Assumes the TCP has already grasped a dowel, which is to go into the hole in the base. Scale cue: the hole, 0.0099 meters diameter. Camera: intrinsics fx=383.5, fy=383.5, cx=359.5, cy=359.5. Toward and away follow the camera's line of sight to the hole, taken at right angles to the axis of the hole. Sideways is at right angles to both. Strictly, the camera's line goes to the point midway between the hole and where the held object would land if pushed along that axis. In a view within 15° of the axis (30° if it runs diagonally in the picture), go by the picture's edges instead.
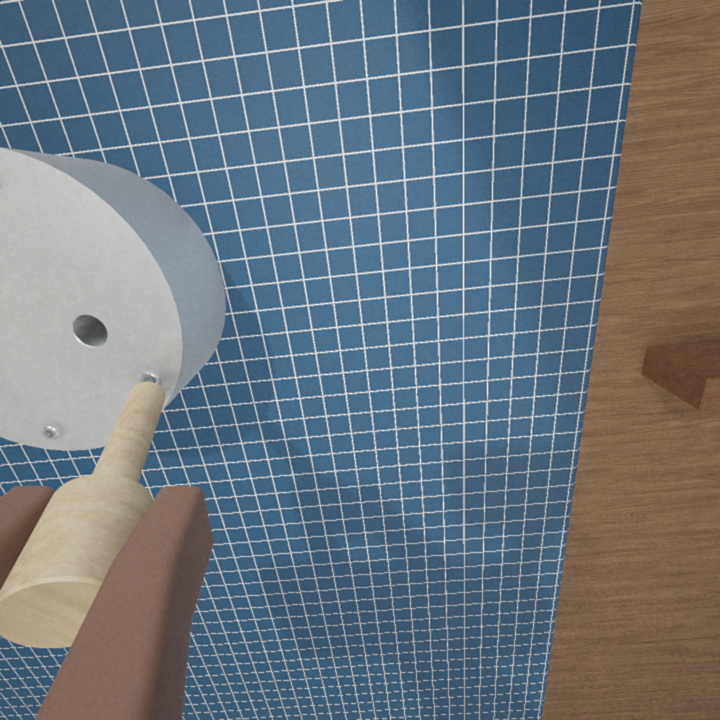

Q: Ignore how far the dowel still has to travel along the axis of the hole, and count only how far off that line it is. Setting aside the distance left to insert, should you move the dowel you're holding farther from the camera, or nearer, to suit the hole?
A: Farther

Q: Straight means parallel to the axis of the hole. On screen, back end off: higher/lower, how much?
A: Lower, 13°

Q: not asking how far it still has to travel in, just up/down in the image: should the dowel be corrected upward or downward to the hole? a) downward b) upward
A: b

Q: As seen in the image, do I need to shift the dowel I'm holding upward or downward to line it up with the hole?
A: upward

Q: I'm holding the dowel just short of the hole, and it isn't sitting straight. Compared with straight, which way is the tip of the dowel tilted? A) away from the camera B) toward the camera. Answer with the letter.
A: A
